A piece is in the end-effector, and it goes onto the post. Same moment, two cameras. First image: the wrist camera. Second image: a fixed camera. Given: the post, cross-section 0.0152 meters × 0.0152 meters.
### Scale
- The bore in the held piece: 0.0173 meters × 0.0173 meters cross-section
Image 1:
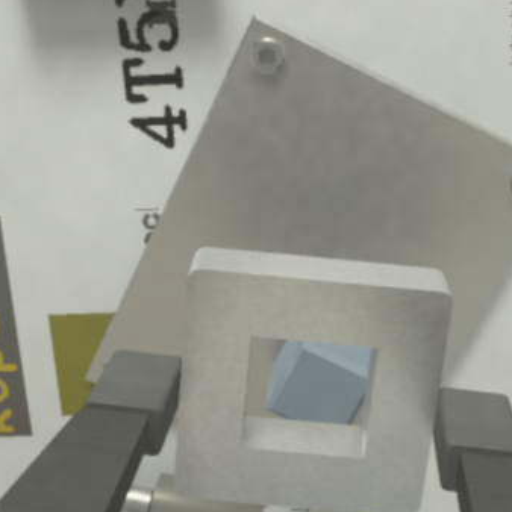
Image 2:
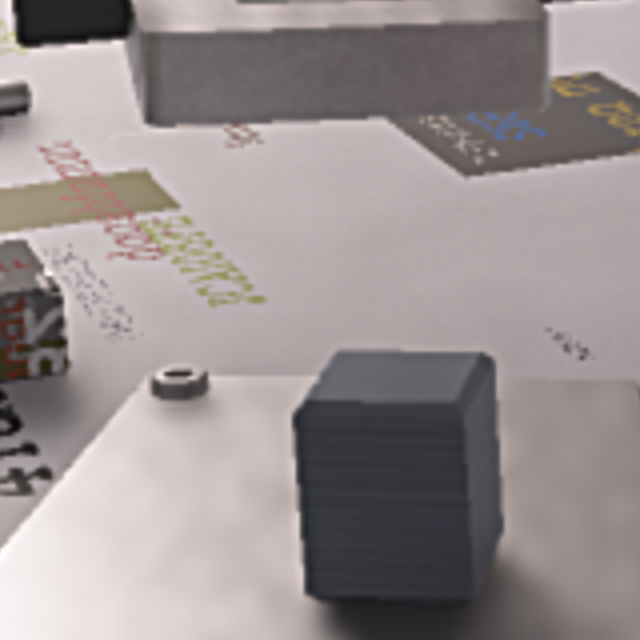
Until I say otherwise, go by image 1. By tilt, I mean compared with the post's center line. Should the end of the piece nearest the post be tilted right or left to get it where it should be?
right
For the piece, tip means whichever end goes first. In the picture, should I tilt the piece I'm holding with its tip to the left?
No
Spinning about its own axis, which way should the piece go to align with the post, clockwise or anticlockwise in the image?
It should go clockwise.
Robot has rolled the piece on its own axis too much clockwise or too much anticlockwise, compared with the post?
anticlockwise
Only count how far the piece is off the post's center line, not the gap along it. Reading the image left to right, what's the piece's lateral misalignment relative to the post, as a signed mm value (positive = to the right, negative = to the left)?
-2 mm
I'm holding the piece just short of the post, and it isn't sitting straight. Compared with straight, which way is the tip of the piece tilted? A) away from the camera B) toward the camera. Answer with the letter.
B
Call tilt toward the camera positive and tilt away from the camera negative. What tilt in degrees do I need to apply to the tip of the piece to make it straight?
-2°
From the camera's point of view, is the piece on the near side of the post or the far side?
The near side.
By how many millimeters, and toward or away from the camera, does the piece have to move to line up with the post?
17 mm away from the camera.
